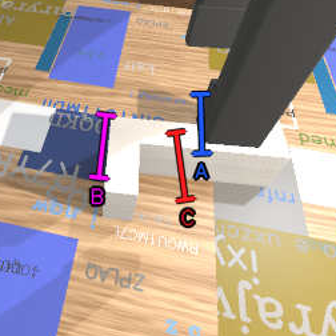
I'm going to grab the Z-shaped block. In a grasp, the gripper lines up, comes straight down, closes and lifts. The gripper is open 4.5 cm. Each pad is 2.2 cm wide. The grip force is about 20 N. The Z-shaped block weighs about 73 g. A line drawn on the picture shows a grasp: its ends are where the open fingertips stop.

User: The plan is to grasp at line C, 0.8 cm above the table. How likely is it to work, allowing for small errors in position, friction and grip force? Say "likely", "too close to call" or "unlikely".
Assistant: likely
